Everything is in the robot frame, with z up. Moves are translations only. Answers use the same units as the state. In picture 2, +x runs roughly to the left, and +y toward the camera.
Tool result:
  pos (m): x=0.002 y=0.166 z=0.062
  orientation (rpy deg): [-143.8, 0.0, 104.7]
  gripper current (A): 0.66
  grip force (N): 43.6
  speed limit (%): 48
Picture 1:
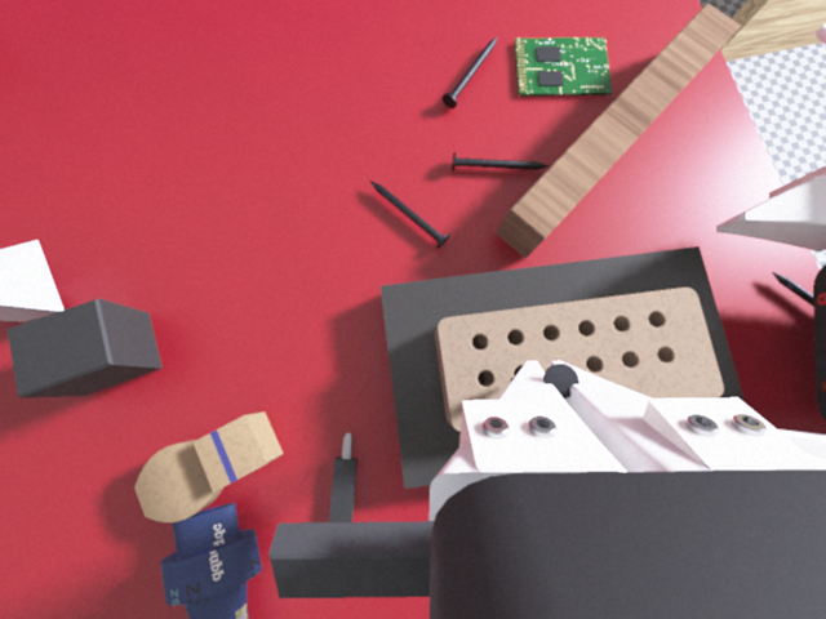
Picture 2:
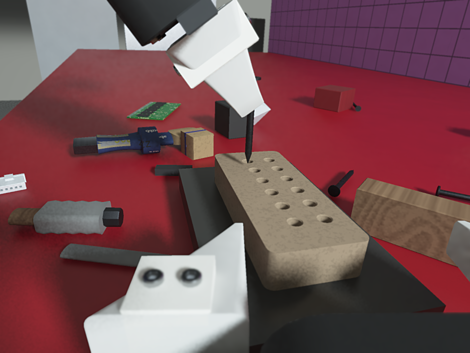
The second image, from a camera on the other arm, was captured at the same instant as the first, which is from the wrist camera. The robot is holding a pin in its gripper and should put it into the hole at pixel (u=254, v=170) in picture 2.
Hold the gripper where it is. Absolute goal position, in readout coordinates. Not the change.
x=0.002 y=0.166 z=0.062
